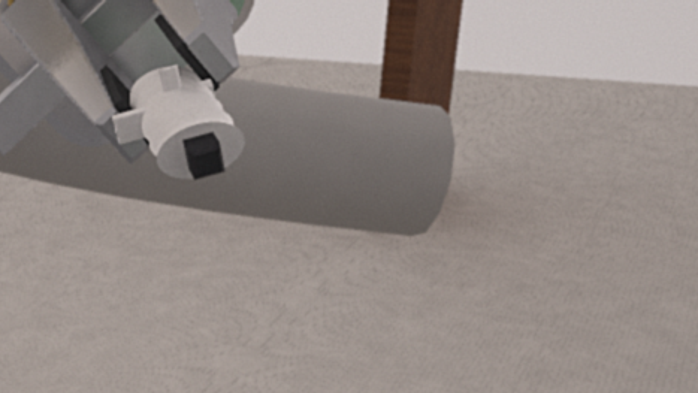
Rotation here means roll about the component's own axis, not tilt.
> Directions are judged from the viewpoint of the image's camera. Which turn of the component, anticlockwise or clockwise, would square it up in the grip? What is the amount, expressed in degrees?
27.9° anticlockwise
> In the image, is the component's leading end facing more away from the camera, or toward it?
toward
